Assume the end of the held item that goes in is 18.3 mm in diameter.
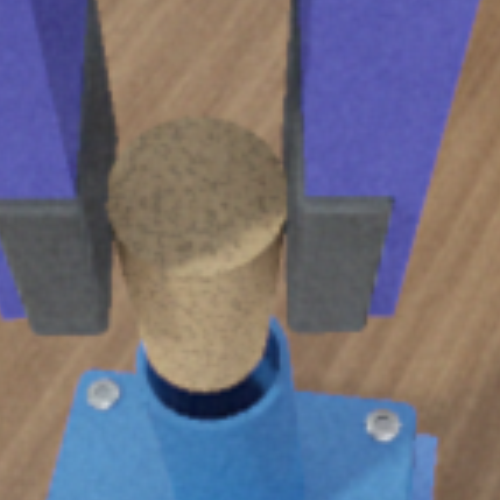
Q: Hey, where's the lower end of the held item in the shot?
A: (204, 332)
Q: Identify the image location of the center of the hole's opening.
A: (212, 359)
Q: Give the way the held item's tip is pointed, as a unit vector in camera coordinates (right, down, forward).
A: [-0.02, 0.48, 0.88]
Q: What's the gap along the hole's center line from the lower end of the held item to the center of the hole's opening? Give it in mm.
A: 9.0 mm
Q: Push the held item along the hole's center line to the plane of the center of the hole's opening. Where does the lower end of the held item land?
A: (212, 365)
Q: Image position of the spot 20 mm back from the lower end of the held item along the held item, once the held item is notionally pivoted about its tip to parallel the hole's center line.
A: (186, 247)
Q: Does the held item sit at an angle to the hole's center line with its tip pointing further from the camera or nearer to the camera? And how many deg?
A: 8 degrees further
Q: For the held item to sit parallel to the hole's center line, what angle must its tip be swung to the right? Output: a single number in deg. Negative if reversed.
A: 4
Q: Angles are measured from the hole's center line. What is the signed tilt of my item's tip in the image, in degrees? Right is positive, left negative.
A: -4°
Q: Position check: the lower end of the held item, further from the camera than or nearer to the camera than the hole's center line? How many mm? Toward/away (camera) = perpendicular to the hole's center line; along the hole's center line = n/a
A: 0.9 mm nearer
